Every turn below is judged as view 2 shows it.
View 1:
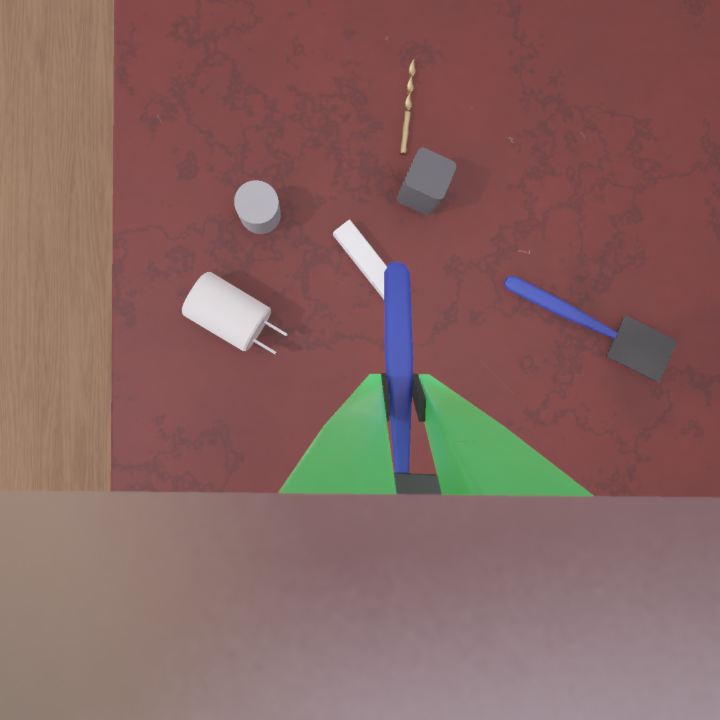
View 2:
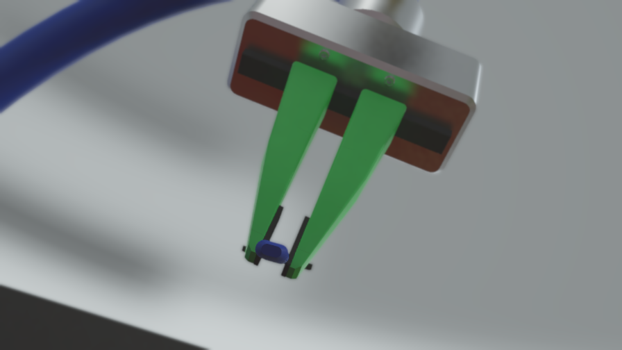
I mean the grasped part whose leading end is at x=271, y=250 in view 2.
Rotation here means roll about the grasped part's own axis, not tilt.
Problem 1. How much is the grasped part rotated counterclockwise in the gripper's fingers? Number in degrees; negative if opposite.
7
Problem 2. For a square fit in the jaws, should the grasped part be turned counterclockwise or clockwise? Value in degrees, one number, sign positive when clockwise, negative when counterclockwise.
7
